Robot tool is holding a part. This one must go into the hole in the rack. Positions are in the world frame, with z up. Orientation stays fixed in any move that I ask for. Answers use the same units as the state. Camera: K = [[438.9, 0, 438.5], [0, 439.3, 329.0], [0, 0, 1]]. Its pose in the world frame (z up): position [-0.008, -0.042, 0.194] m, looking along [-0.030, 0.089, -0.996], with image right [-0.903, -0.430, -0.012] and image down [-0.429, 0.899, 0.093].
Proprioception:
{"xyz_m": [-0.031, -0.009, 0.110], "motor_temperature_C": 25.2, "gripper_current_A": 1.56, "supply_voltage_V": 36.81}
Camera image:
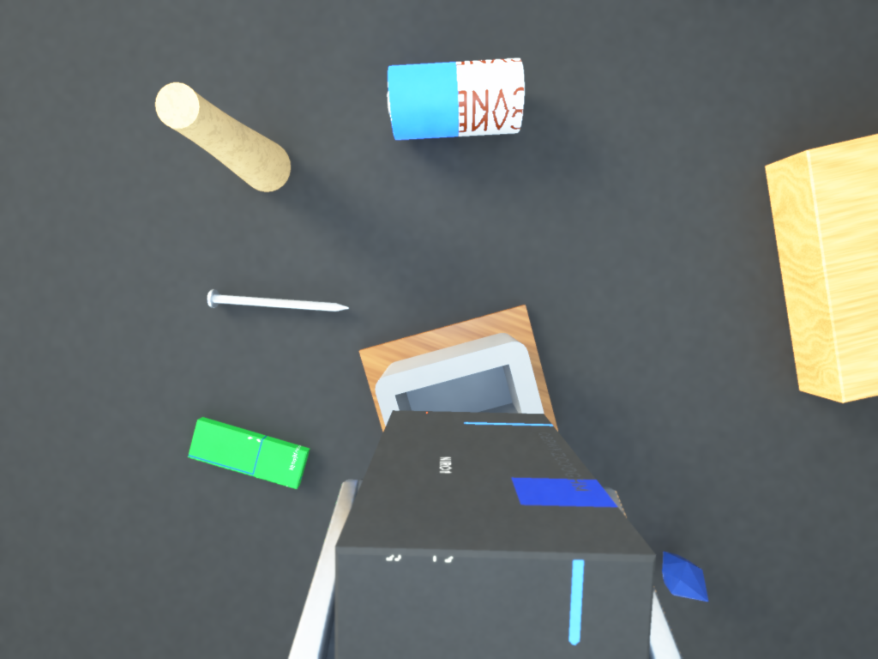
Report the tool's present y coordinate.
-0.009 m

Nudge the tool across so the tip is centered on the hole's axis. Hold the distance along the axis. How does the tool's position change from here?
[0.001, 0.000, 0.000]

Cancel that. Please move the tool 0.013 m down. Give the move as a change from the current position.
[0.000, 0.000, -0.013]
